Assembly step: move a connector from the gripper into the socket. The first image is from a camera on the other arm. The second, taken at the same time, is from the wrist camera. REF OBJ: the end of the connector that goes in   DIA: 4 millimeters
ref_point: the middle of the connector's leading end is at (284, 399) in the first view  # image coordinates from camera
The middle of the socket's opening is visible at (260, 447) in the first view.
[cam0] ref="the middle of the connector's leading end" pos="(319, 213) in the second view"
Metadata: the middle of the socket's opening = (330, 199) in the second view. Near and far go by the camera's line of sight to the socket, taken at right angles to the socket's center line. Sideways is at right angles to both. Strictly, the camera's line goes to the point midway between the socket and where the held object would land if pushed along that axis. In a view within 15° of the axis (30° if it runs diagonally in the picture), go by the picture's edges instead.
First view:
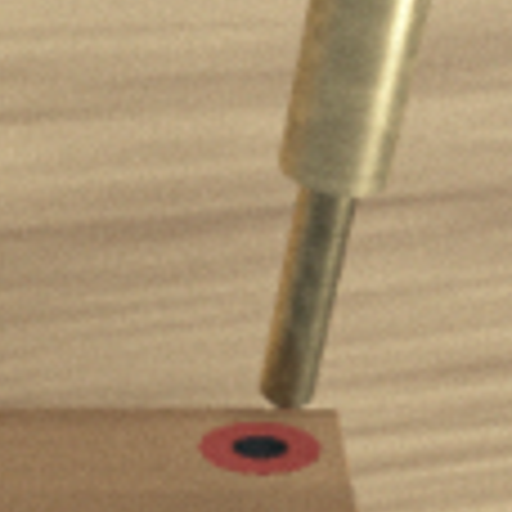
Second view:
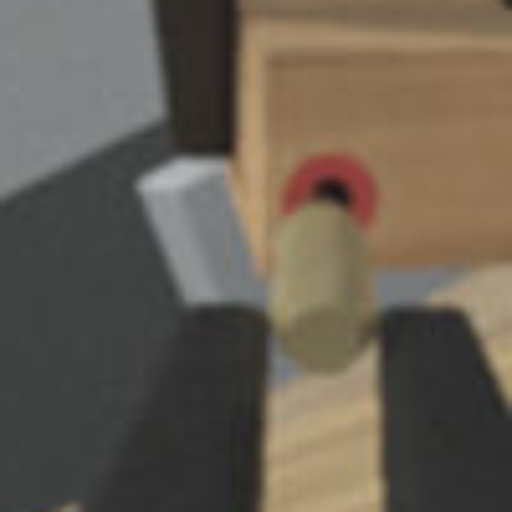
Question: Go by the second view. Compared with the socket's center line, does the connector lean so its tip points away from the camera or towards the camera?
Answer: away
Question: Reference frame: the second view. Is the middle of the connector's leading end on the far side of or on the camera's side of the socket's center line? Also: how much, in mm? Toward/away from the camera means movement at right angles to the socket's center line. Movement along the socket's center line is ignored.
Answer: camera's side, 0.7 mm
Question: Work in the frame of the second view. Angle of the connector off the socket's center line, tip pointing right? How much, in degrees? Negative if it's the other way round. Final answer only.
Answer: 3
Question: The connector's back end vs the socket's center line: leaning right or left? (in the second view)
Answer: left
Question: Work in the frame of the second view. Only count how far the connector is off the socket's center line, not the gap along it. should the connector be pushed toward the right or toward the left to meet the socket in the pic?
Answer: toward the right
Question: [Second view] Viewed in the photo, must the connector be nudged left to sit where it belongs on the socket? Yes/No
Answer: No
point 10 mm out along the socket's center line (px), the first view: (263, 317)
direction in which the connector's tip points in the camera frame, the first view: [-0.14, 0.82, 0.56]
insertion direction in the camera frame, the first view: [0.00, 0.90, 0.43]
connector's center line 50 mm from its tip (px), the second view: (324, 339)
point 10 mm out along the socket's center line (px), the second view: (348, 235)
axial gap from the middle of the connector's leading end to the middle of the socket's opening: 3.8 mm
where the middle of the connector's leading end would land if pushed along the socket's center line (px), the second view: (312, 200)
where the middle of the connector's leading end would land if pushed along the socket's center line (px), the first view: (282, 447)
